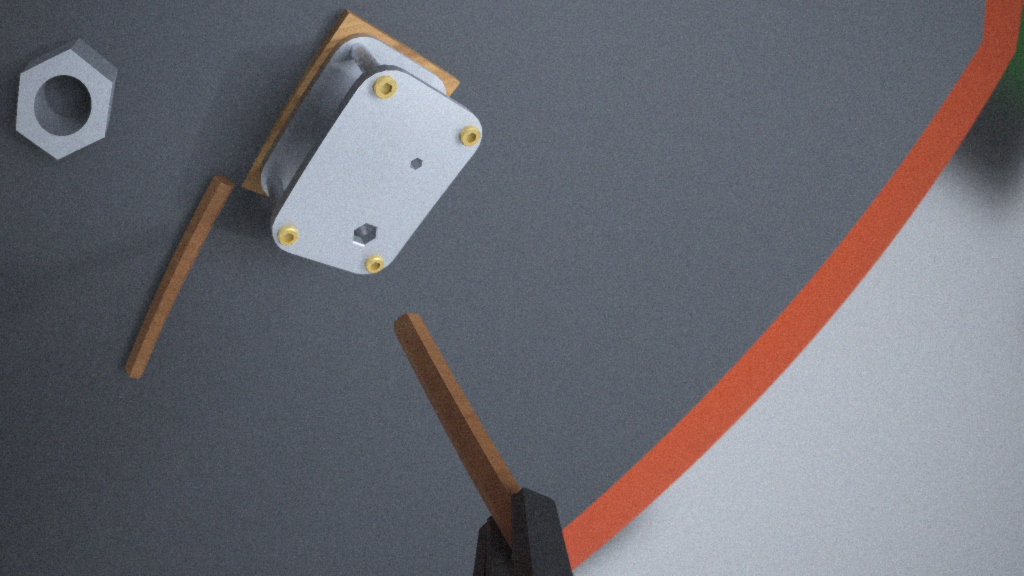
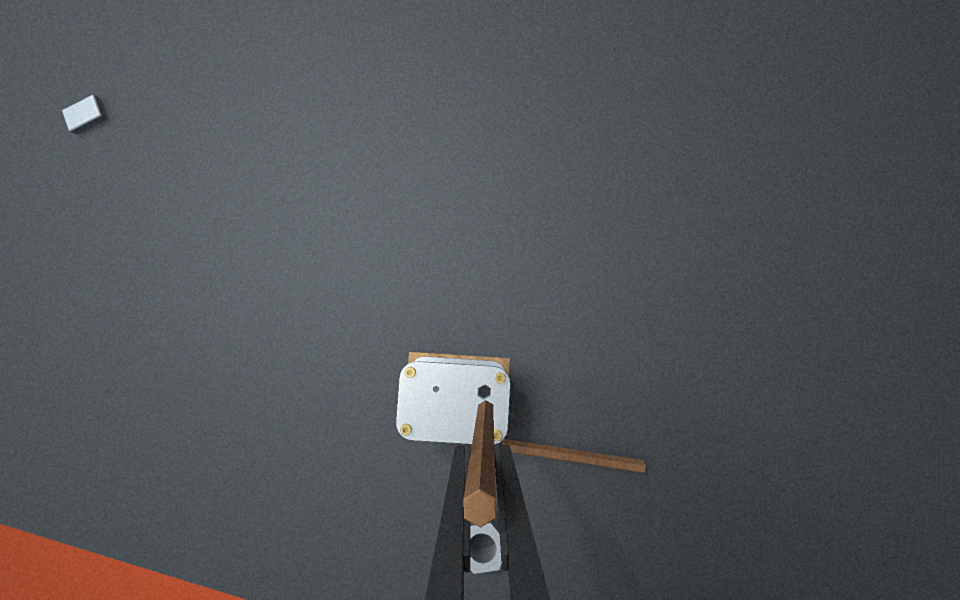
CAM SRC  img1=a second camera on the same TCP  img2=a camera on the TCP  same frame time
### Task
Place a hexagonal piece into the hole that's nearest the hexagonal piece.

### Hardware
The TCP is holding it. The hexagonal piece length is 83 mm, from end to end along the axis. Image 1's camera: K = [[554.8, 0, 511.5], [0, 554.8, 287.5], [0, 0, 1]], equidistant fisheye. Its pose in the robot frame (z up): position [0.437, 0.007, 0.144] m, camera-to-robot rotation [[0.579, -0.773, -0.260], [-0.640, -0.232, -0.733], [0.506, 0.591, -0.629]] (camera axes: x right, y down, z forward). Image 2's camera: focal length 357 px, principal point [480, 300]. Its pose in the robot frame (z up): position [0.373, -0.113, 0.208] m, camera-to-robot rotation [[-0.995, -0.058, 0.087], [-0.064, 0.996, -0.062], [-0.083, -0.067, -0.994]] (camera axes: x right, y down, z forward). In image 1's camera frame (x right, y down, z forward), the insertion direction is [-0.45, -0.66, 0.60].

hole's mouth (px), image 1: [365, 235]
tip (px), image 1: [406, 322]
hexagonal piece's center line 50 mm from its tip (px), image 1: [501, 495]
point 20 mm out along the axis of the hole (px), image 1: [386, 280]
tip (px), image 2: [485, 408]
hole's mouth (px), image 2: [484, 392]
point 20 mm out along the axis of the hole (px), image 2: [485, 400]
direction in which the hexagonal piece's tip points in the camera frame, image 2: [0.03, 0.06, 1.00]
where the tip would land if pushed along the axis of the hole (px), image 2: [484, 392]
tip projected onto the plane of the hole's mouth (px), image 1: [365, 235]
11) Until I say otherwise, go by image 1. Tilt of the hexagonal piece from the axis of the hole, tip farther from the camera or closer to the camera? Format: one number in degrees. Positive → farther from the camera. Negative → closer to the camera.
1
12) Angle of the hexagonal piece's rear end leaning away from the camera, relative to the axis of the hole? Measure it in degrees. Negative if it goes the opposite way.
-1
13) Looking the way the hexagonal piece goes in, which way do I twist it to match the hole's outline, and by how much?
Clockwise, 5°
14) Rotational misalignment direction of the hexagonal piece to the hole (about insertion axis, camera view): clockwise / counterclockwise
counterclockwise
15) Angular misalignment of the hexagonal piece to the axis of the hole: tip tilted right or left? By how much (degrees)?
left, 1°
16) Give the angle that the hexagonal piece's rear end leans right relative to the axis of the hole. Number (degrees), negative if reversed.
1
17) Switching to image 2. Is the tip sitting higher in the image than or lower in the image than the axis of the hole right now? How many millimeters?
0.0 mm
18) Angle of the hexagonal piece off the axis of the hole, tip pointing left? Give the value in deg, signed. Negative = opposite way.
-2
